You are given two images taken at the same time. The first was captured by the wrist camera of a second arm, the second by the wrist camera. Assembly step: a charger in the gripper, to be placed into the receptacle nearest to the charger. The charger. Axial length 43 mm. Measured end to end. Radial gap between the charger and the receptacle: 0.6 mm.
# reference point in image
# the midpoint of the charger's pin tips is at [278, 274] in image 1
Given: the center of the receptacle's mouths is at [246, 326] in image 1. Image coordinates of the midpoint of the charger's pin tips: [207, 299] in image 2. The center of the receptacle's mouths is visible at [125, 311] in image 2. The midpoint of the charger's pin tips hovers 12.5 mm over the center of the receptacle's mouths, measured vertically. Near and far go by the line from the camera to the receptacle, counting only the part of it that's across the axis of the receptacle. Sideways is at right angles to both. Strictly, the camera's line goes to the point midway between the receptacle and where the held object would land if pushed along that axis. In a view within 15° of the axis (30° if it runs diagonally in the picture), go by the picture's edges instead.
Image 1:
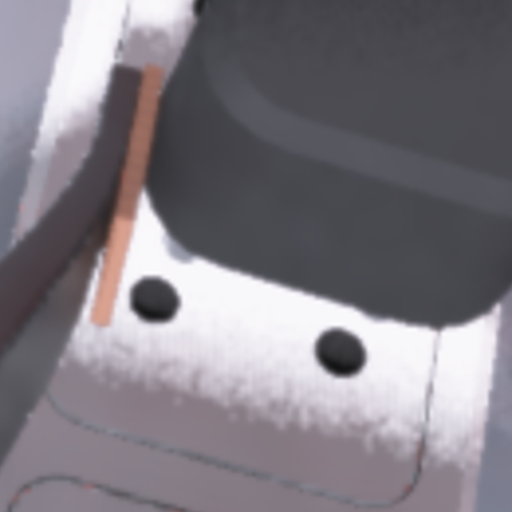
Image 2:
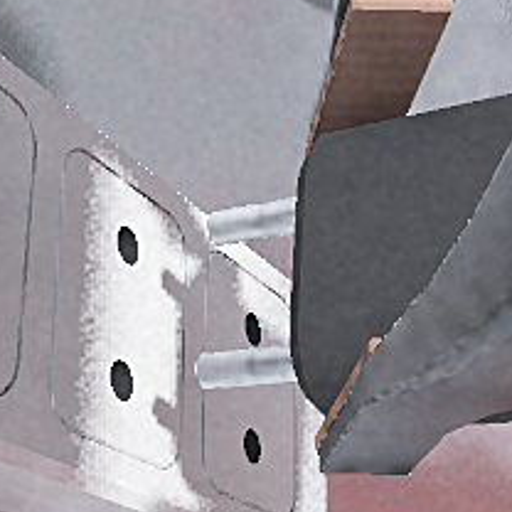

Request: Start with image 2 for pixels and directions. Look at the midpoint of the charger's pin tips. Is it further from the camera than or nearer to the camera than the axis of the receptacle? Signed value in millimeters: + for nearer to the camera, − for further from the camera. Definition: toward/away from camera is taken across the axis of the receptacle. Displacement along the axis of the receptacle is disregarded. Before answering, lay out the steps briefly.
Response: Image 2: tip at [207, 299], receptacle at [125, 311]
Image 1: tip at [278, 274], receptacle at [246, 326]
Let g be the gap along the axis, d the offset away from image 2's camera, and s the offset downward in image 2
s ≈ 0.6 mm
In image 2 it looks 10.4 mm out along the axis: 0.85 g + 0.53 d = 10.4
In image 1 it looks 0.6 mm across the axis (right is positive): -0.62 d + 0.79 s = 0.6
Solving: g = 12.4 mm, d = -0.2 mm
Answer: 0.2

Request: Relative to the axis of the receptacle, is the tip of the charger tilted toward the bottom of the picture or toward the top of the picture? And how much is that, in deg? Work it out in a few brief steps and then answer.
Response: Tip at [207, 299]
20 mm back along its center line: [357, 278]
If it were straight, that would be at [357, 268]
The difference has a component of 9.7 px toward the bottom of the picture
At about 8.66 px/mm, that's 9.7 / 8.66 = 1.1 mm
Its rear end leans asin(1.1 / 20) = 3° that way, so its tip points toward the top of the picture
Answer: Up, 3 deg

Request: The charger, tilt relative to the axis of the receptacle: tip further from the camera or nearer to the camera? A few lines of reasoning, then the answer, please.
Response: If it were straight, the charger would be seen about 62° from end-on
It's seen about 61° from end-on
Its rear end leans 62 - 61 = 1° nearer to the camera, so its tip points further from the camera
Answer: Further
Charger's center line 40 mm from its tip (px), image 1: [404, 78]
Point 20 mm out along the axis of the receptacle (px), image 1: [287, 238]
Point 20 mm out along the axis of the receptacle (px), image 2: [261, 283]
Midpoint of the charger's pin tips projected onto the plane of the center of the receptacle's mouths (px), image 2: [124, 316]
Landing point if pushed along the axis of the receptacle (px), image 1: [253, 328]
